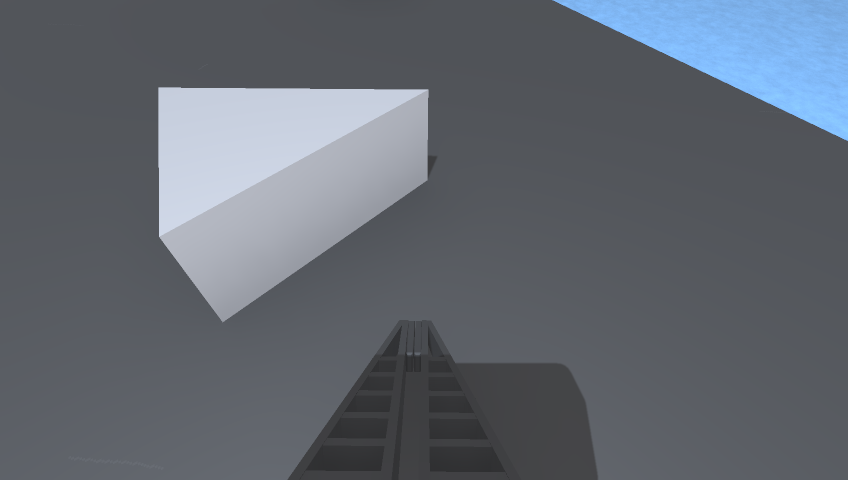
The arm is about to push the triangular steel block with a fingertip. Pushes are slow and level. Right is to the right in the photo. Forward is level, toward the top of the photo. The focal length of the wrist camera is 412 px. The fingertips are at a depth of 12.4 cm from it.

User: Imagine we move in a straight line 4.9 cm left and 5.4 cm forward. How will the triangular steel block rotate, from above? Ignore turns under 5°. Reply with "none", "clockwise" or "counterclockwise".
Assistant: none
